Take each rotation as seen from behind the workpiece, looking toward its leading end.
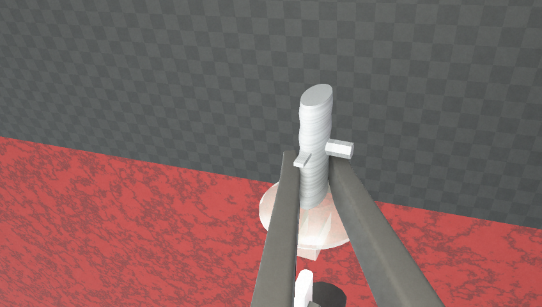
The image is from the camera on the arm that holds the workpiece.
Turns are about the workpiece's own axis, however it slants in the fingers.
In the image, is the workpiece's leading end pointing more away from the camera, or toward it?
Away

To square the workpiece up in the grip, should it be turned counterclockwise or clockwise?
Counterclockwise

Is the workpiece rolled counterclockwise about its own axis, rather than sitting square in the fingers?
No
